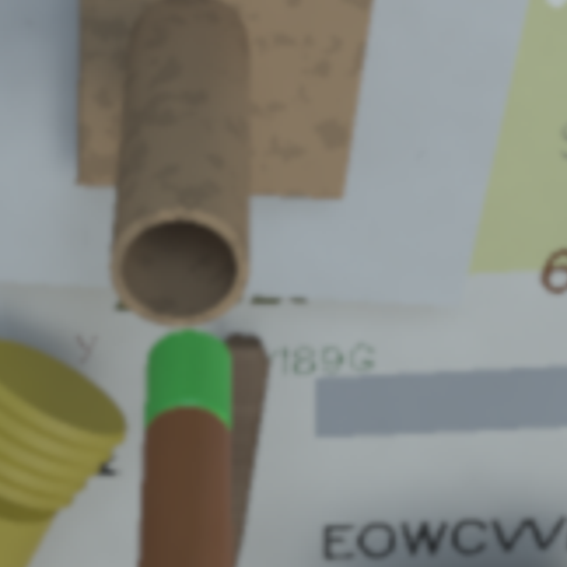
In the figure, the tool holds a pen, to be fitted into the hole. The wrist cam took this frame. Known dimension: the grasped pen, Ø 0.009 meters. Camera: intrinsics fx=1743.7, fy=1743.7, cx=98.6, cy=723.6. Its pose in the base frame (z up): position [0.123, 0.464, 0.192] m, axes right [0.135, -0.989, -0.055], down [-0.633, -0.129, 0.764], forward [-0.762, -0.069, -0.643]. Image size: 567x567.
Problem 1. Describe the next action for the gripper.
It's lined up and straight, so push it straight in.
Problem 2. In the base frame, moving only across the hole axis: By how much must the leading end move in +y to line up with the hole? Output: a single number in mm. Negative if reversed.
1
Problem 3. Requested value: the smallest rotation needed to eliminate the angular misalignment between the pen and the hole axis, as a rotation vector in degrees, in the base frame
[-1, 0, 0]
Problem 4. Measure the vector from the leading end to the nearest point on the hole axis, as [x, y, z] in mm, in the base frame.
[0.4, 1.4, 0.0]
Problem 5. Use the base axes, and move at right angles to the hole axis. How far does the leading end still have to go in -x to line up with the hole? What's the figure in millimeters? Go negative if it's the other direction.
0
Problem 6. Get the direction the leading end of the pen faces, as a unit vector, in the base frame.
[0.00, 0.01, -1.00]
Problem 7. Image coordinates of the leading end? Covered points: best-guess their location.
(188, 357)
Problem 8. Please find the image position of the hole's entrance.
(179, 270)
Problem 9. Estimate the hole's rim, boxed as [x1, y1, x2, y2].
[121, 219, 237, 318]
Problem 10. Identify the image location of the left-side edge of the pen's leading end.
(155, 357)
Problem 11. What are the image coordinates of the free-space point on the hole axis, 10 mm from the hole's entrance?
(177, 325)
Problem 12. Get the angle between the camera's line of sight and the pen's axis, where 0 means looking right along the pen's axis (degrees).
38°
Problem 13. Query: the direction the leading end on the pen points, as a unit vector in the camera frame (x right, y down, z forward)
[0.05, -0.77, 0.64]
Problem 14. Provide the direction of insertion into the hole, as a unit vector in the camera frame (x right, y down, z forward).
[0.05, -0.76, 0.64]
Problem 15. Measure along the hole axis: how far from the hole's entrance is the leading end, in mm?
15 mm
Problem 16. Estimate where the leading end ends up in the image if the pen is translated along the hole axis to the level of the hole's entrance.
(191, 274)
